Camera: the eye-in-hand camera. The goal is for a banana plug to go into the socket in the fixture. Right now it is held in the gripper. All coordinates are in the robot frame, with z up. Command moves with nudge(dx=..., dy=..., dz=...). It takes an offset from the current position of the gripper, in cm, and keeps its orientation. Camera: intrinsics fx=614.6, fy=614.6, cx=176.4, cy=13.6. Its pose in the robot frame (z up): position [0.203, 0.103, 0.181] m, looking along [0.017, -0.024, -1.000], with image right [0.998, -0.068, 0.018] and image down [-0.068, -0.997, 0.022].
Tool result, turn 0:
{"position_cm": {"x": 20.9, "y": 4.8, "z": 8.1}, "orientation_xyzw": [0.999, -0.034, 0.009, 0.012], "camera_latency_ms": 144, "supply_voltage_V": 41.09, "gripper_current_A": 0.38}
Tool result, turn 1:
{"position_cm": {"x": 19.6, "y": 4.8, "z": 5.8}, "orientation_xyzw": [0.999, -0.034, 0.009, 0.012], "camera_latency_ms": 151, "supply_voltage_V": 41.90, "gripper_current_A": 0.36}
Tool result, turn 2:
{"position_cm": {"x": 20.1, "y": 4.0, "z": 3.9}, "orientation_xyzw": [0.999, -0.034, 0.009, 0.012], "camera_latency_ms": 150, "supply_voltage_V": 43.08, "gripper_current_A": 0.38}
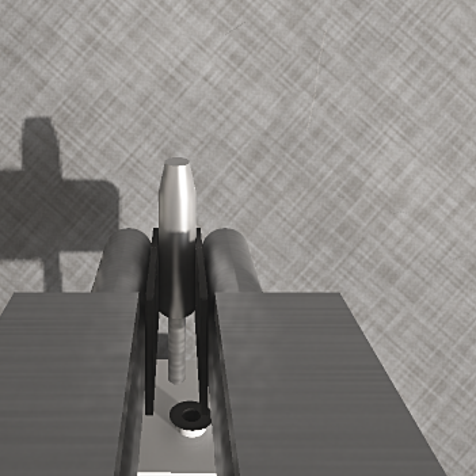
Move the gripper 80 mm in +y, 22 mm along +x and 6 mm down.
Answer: nudge(dx=2.2, dy=8.0, dz=-0.6)
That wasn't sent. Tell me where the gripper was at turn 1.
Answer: {"x": 19.6, "y": 4.8, "z": 5.8}
